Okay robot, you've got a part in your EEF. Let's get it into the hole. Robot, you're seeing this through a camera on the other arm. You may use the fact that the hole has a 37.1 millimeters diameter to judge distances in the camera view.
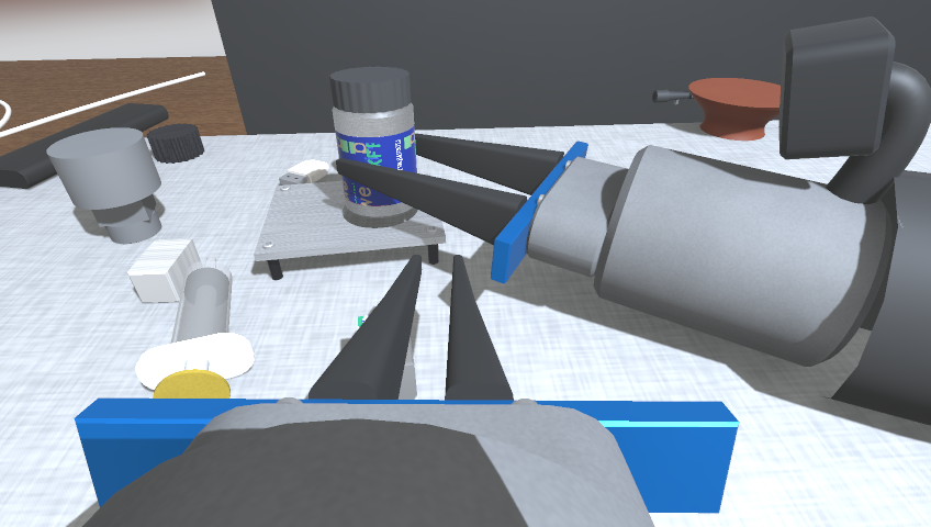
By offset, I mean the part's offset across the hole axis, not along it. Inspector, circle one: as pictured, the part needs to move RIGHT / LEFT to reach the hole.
Left
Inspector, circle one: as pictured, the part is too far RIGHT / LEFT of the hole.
Right
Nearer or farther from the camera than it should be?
farther
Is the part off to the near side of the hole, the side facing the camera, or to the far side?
far
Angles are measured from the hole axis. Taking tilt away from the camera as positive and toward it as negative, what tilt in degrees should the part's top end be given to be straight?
-3°
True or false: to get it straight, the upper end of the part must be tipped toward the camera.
True
